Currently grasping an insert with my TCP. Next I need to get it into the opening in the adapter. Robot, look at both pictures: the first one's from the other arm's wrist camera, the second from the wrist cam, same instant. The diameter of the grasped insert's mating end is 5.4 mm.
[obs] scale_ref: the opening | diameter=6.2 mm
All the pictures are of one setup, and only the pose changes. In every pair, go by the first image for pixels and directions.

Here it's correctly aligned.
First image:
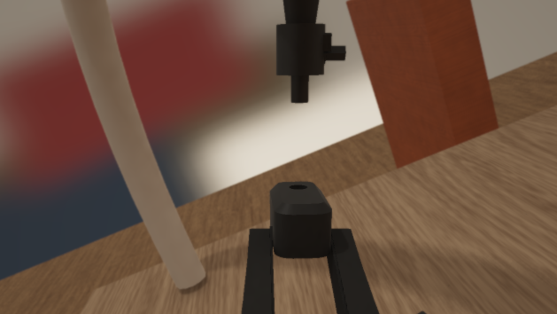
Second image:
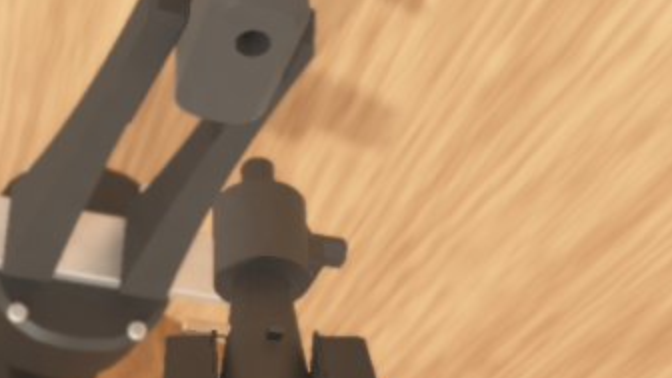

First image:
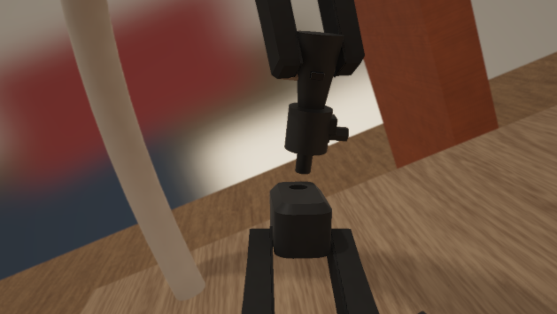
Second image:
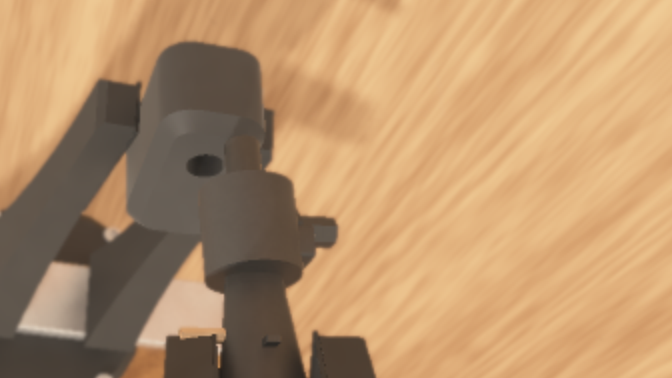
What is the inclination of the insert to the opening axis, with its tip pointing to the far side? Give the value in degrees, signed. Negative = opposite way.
+7
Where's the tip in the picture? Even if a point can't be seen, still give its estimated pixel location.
(302, 171)
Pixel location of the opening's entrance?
(298, 187)
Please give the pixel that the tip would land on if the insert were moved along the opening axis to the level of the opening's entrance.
(302, 179)
